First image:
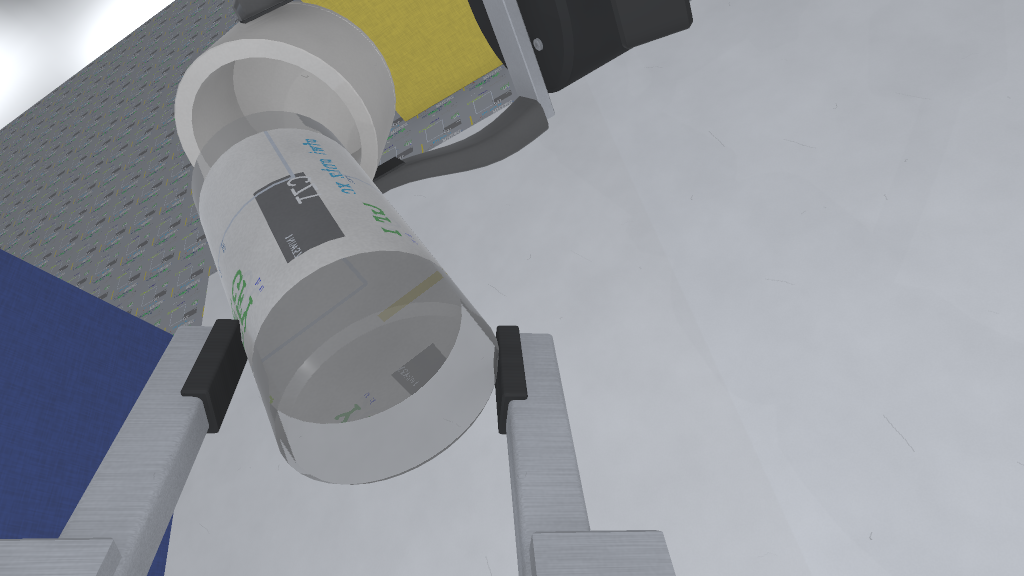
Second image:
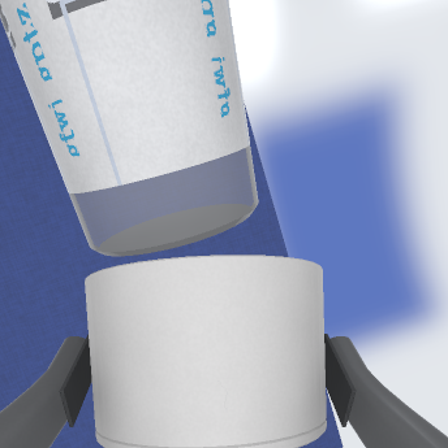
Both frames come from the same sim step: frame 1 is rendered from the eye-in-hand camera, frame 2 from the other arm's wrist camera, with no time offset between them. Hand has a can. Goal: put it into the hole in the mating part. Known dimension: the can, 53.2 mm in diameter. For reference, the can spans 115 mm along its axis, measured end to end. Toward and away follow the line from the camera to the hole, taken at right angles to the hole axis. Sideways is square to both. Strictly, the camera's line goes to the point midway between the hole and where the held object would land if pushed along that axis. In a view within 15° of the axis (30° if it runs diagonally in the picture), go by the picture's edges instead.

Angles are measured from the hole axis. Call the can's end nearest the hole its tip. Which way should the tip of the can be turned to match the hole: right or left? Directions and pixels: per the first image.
Right
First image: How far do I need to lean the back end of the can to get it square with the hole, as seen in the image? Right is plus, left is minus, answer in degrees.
-23°
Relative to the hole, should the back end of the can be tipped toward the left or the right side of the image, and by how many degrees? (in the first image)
Toward the left side, 23 degrees
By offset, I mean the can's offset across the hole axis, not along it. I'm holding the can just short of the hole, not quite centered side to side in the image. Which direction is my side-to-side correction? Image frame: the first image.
Leftward.
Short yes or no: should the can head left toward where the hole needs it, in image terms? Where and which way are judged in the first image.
Yes
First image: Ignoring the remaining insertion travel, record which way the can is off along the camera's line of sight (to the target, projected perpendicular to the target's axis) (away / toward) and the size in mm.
Away, 5 mm
